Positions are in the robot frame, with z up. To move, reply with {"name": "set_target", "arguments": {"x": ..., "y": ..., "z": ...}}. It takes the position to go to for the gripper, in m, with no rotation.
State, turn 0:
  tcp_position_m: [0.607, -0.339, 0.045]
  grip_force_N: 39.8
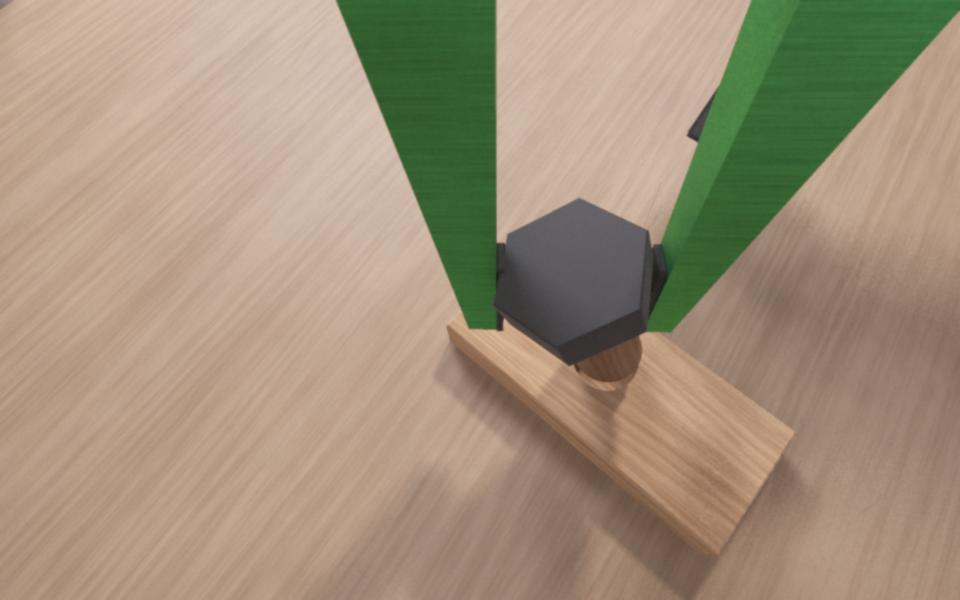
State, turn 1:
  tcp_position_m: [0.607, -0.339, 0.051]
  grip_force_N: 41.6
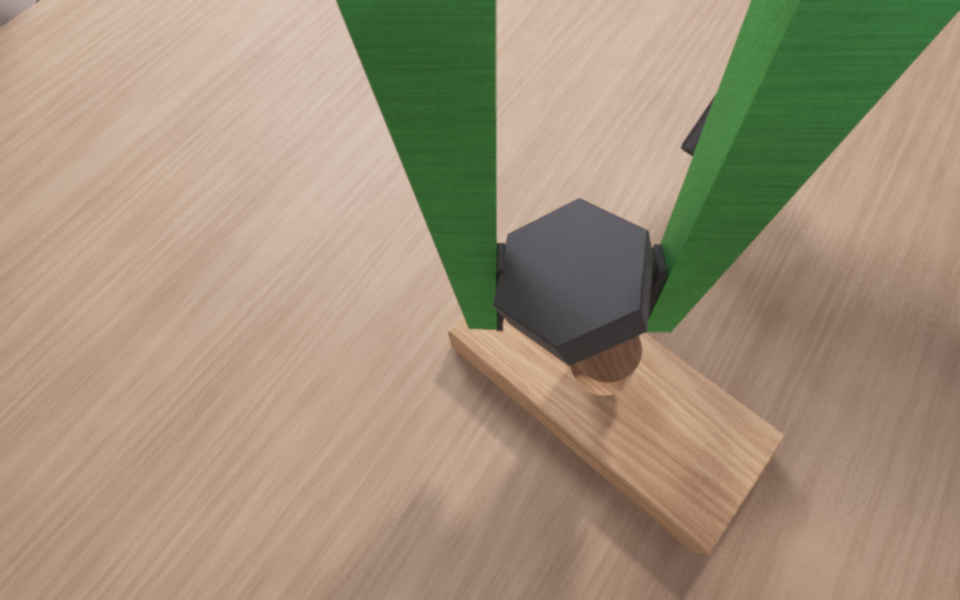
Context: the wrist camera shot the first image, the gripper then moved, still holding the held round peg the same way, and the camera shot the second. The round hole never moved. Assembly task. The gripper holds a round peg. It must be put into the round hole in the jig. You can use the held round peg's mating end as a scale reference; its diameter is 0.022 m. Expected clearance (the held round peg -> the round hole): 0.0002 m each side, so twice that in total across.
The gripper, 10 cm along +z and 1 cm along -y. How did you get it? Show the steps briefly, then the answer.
Now at [0.607, -0.339, 0.051]
Move by [0.000, -0.010, 0.100]
x: 0.607 + 0.000 = 0.607
y: -0.339 - 0.010 = -0.349
z: 0.051 + 0.100 = 0.151
Answer: {"name": "set_target", "arguments": {"x": 0.607, "y": -0.349, "z": 0.151}}
